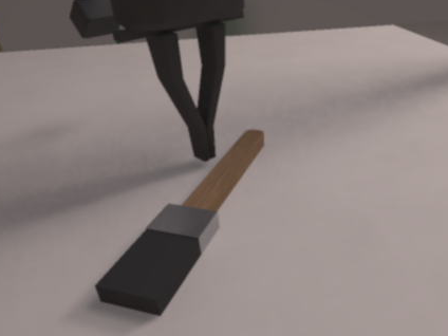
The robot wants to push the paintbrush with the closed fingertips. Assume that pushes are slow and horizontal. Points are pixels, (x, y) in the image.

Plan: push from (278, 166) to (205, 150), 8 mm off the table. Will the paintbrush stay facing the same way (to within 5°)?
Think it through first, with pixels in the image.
In the image, it goes mostly left.
The center of mass is at (201, 206).
The push's line passes above the center of mass.
Pushing left, above the center of mass, turns it counterclockwise.
Answer: No
